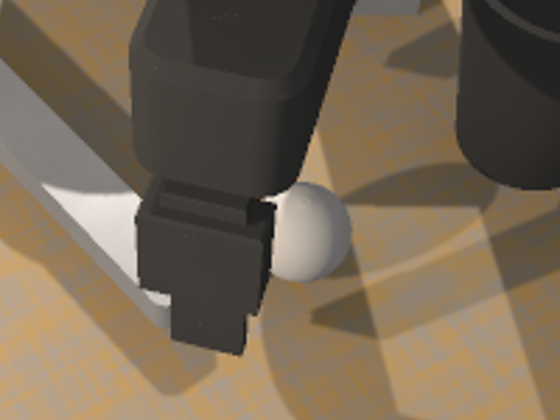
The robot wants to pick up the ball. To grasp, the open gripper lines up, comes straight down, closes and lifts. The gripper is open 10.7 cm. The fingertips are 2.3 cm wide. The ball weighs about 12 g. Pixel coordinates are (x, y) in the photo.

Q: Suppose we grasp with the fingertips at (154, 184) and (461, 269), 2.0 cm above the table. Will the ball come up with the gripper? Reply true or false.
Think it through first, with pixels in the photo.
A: Way in: clear.
The fingers overlap it by 1.4 cm from their tips.
Width at the pads: 3.2 cm
Once gripped, the pads press on it about 10° from head-on.
Weight: about 12 g
Center of mass: (301, 232), 0.1 cm horizontally from the middle of where it's gripped
The pads can hold that.
Answer: true
